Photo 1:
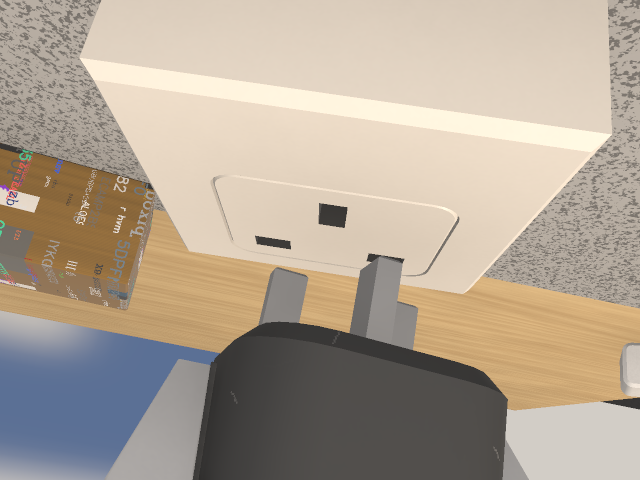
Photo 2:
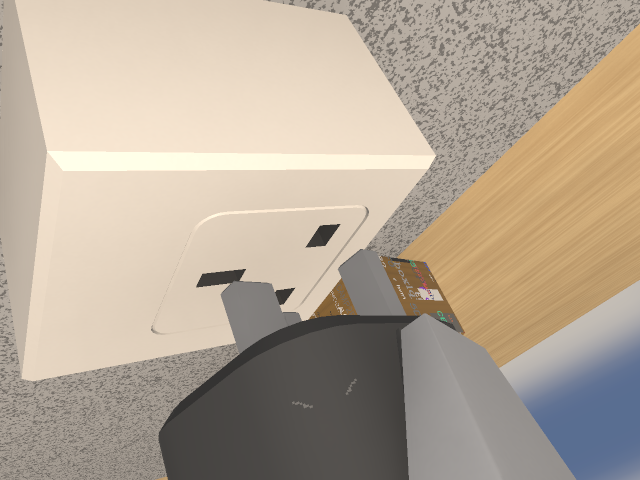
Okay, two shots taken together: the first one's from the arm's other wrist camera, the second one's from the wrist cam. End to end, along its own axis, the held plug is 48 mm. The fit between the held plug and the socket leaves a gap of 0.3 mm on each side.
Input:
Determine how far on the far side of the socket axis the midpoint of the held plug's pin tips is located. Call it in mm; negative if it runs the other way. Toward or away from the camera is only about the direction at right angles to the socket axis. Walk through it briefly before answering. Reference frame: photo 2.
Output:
Photo 2: tip at (278, 288), socket at (257, 273)
Photo 1: tip at (364, 276), socket at (330, 232)
Let g be the gap along the axis, d the offset away from photo 2's camera, and s the offset to the right in photo 2
s ≈ 2.6 mm
In photo 2 it looks 3.7 mm out along the axis: 0.89 g + 0.45 d - 0.01 s = 3.7
In photo 1 it looks 6.9 mm across the axis (right is positive): -0.84 d + 0.54 s = 6.9
Solving: g = 7.5 mm, d = -6.5 mm
=> -6.5
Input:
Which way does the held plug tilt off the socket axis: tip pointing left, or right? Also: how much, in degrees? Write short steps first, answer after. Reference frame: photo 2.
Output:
Tip at (278, 288)
30 mm back along its center line: (342, 457)
If it were straight, that would be at (347, 455)
The difference has a component of 5.2 px left
At about 6.64 px/mm, that's 5.2 / 6.64 = 0.8 mm
Its rear end leans asin(0.8 / 30) = 2° that way, so its tip points right
=> right, 2°
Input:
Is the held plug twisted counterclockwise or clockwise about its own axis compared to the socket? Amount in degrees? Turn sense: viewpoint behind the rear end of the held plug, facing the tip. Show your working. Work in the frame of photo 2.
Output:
Across its tip, its midline runs from (233, 326) to (331, 243)
Matched to the socket, that would run from (251, 325) to (312, 242)
So it's rolled about 16° clockwise
=> clockwise, 16°
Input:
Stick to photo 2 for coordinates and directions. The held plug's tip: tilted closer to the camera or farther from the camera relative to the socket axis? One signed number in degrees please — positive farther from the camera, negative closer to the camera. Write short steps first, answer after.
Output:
If it were straight, the held plug would be seen about 65° from end-on
It's seen about 66° from end-on
Its rear end leans 66 - 65 = 1° farther from the camera, so its tip points closer to the camera
=> -1
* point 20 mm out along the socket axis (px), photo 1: (312, 343)
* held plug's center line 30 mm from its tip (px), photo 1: (332, 459)
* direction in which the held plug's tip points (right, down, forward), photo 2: [-0.35, -0.82, 0.45]
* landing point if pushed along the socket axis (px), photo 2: (264, 253)
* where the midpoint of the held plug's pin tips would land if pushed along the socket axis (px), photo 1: (369, 236)
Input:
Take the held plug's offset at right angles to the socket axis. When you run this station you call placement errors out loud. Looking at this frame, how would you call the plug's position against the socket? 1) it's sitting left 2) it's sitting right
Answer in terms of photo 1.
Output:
2
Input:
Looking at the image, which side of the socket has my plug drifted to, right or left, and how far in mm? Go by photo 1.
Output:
Right, 6.9 mm
